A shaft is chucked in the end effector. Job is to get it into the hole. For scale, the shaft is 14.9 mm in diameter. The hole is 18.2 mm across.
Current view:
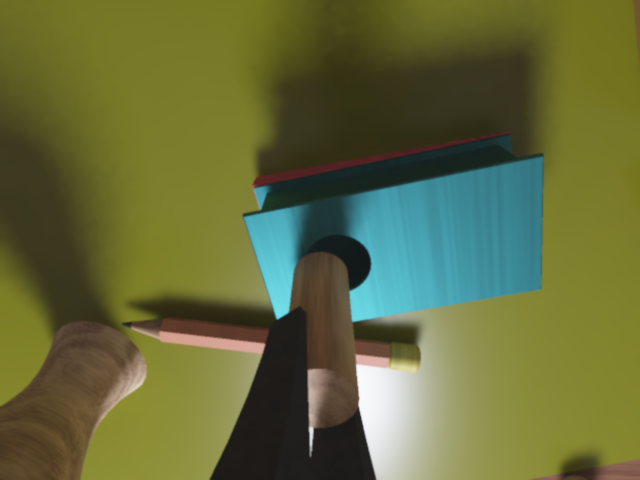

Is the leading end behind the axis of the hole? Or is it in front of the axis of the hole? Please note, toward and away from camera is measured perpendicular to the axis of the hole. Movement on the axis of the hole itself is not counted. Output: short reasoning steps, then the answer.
Leading end at [320, 276], hole at [337, 265]
Gap along the axis ≈ 0.2 mm
Pushed straight in, it lands at [320, 275]
Its miss has a component of 10.3 px away from the viewer
Scale that way ≈ 3.18 px/mm
Offset = 10.3 / 3.18 = 3.2 mm
=> behind

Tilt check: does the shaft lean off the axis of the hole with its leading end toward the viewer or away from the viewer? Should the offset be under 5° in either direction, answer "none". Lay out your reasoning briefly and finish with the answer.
If it were straight, the shaft would be seen about 32° from end-on
It's seen about 32° from end-on
Its rear end leans 32 - 32 = 0°
=> none

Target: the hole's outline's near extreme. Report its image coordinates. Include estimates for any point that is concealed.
[337, 234]

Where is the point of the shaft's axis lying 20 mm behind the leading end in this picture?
[319, 321]

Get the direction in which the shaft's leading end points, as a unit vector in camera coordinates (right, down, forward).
[0.01, -0.45, 0.89]
